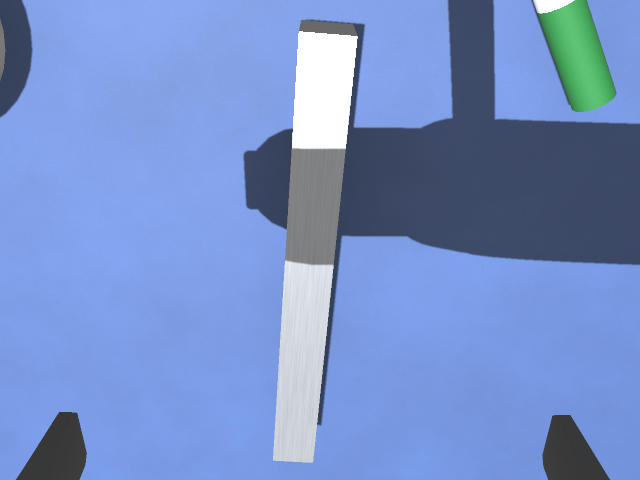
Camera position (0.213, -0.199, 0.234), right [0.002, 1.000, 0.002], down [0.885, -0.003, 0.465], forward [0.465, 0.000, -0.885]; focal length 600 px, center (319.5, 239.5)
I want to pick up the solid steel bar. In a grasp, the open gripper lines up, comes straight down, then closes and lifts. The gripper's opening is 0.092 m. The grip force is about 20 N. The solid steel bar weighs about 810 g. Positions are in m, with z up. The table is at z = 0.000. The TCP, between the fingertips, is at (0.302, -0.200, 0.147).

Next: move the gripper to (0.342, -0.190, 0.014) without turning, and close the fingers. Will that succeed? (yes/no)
yes

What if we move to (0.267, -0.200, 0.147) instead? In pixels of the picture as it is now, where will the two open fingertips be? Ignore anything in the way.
(44, 283) and (582, 286)

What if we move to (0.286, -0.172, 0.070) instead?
(255, 200) and (563, 202)

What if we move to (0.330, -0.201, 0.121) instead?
(132, 438) and (491, 440)

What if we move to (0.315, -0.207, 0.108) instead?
(117, 358) and (465, 360)

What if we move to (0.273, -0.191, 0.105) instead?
(160, 209) and (550, 212)
